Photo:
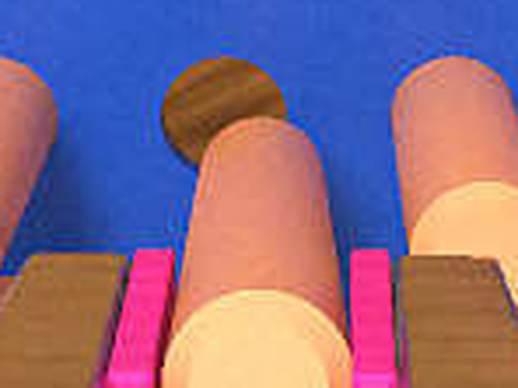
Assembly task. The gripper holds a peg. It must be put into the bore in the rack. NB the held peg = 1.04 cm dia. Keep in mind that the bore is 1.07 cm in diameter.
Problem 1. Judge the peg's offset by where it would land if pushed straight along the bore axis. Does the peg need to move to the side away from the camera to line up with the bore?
No
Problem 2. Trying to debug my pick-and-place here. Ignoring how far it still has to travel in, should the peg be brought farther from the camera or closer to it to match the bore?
Closer
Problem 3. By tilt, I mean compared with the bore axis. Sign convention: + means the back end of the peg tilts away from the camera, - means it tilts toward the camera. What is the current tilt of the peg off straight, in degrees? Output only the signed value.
-7
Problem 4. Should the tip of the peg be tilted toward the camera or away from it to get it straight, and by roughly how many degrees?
Toward the camera, 7°
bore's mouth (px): (224, 118)
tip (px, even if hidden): (261, 176)
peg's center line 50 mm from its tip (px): (259, 309)
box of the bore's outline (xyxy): [161, 57, 286, 178]
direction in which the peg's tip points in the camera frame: [-0.03, -0.20, 0.98]
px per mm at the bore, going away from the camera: 11.4
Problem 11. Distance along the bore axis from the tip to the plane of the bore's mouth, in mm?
Hard to tell when looking along the axis: probably 0 to 13 mm. A side view would help.
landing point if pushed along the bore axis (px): (262, 166)
